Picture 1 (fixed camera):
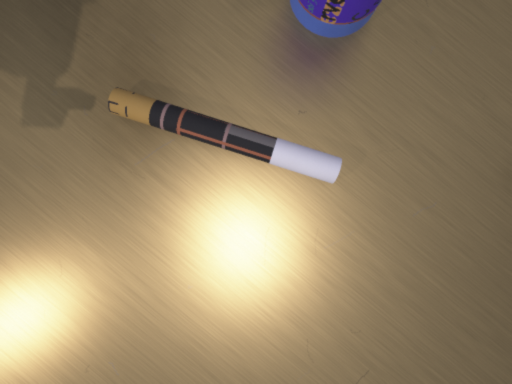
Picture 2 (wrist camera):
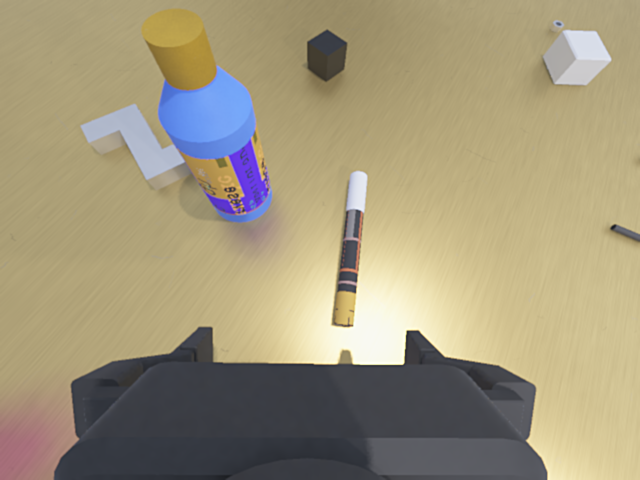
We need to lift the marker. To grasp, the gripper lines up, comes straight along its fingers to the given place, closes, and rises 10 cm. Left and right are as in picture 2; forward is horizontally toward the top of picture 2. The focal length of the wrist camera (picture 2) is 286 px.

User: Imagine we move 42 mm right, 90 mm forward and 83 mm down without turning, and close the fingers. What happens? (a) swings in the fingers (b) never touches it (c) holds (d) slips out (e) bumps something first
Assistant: c

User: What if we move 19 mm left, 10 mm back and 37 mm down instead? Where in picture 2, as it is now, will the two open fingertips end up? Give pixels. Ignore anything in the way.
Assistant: (196, 366) and (353, 368)

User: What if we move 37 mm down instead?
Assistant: (233, 347) and (385, 349)

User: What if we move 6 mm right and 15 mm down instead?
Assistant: (234, 347) and (407, 349)

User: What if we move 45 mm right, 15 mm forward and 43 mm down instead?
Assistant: (309, 322) and (450, 324)
